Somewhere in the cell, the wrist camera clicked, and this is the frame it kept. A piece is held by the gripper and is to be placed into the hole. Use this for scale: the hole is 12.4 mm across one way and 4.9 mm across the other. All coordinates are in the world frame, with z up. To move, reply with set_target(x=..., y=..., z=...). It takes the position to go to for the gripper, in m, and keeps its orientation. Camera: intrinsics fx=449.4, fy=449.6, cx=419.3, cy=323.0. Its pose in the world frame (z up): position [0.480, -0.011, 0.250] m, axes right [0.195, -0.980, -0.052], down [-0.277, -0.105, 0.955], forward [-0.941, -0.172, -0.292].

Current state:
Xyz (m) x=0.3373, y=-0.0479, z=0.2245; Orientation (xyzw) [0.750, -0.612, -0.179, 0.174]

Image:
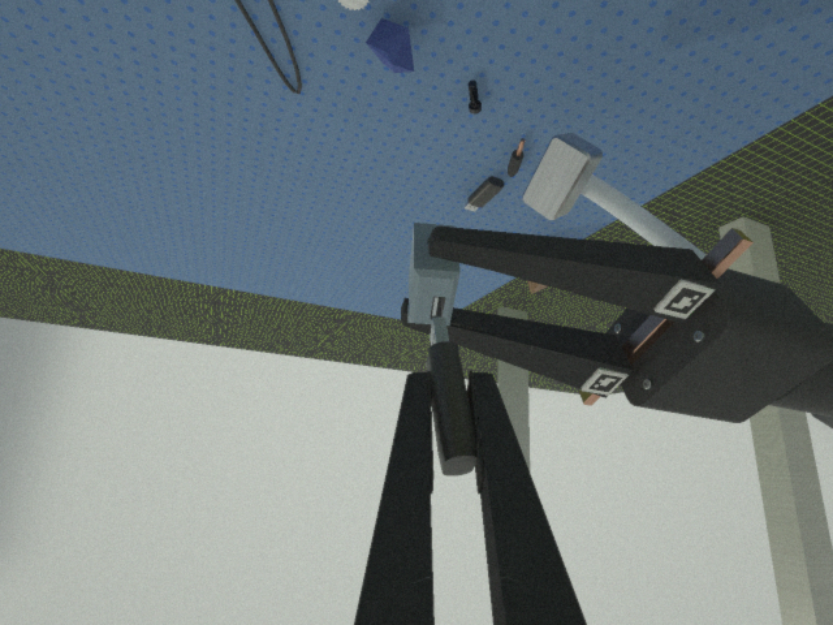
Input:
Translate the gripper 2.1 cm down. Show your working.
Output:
Now at x=0.3373, y=-0.0479, z=0.2245
Move by x=0.0000, y=0.0000, z=-0.0210
x: 0.3373 + 0.0000 = 0.3373
y: -0.0479 + 0.0000 = -0.0479
z: 0.2245 - 0.0210 = 0.2035
Answer: set_target(x=0.3373, y=-0.0479, z=0.2035)

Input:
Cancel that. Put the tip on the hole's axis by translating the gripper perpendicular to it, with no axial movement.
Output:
set_target(x=0.3301, y=-0.0506, z=0.2286)
